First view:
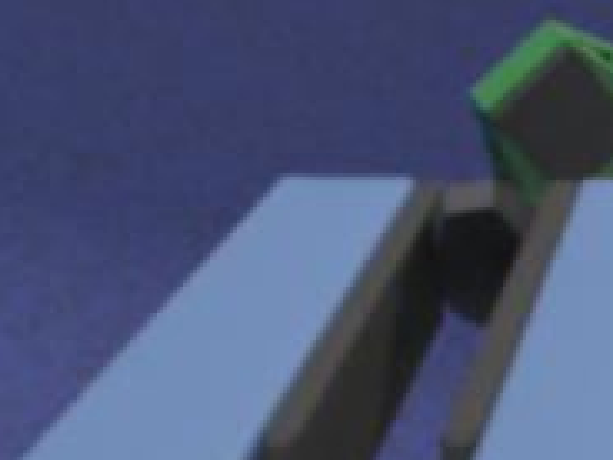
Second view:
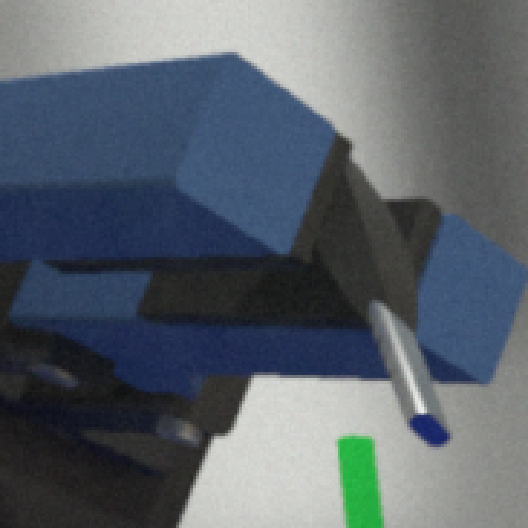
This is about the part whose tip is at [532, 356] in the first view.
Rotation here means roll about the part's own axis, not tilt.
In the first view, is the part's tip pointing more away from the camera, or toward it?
away
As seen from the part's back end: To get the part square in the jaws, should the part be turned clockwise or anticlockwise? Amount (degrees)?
10° clockwise
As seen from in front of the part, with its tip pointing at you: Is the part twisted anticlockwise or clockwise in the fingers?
clockwise
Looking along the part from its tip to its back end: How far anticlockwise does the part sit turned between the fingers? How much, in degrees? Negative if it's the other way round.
-10
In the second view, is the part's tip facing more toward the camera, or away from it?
toward
